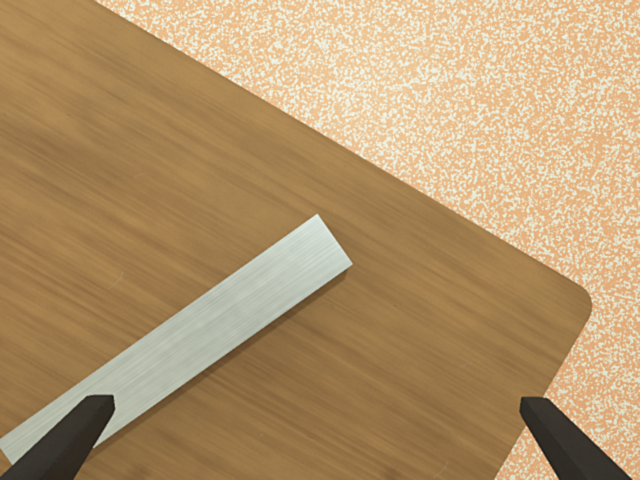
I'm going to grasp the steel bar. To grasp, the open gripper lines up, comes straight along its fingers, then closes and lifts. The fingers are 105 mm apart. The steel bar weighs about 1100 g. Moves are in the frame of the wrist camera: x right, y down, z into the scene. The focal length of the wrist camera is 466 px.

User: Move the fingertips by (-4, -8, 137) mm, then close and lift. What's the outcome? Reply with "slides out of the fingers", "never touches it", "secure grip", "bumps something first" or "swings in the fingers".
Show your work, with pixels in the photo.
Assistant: Open fingertips: (216, 301) and (405, 302)
Their height above the table: 8 mm
Way in: a finger hits the steel bar at (209, 316).
Answer: bumps something first
